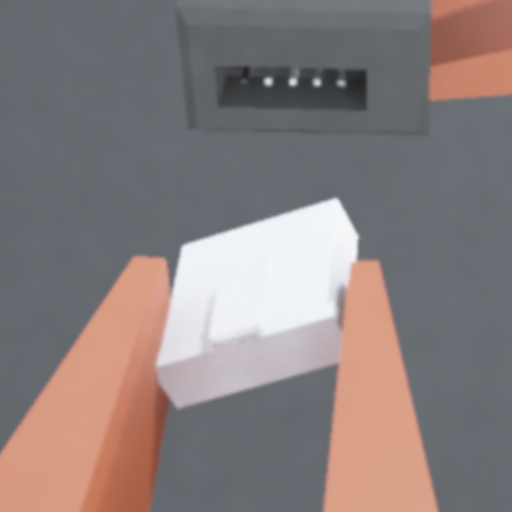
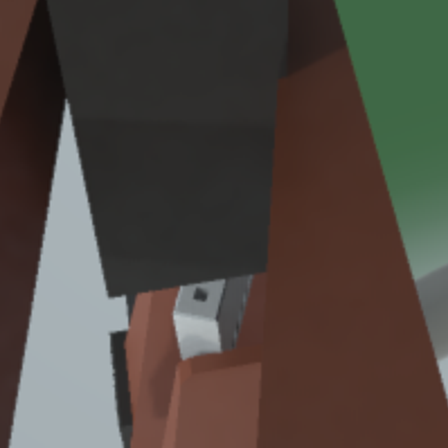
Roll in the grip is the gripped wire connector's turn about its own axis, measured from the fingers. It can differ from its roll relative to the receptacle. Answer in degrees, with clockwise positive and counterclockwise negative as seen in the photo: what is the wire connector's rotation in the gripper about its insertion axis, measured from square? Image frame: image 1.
-22.1°

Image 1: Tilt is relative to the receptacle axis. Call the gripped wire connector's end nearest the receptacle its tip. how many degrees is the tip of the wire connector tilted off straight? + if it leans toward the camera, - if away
+1.8°

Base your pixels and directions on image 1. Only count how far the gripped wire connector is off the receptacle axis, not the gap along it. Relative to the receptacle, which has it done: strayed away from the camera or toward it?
away

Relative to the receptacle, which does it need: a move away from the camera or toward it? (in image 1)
toward

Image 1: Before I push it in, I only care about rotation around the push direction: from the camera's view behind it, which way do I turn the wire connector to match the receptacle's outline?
Clockwise
